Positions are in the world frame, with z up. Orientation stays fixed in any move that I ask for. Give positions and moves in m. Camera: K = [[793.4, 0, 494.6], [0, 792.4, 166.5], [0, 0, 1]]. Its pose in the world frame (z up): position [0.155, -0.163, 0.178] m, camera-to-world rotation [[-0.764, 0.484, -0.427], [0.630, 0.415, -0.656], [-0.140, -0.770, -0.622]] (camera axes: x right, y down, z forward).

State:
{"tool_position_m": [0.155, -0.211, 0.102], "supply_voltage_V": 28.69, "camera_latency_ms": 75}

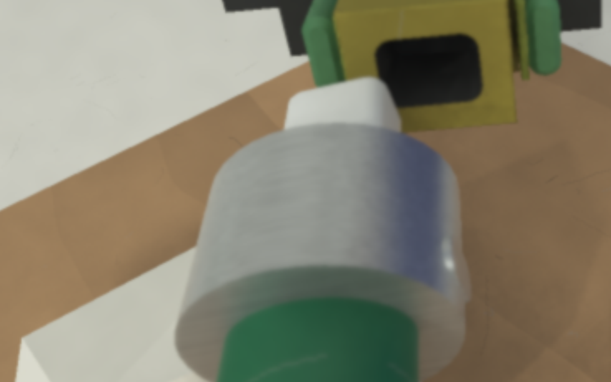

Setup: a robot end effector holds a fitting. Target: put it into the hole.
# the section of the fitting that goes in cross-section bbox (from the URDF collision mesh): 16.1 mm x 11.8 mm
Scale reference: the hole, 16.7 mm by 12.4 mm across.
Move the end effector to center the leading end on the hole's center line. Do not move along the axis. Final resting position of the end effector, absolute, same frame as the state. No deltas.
[0.144, -0.203, 0.105]
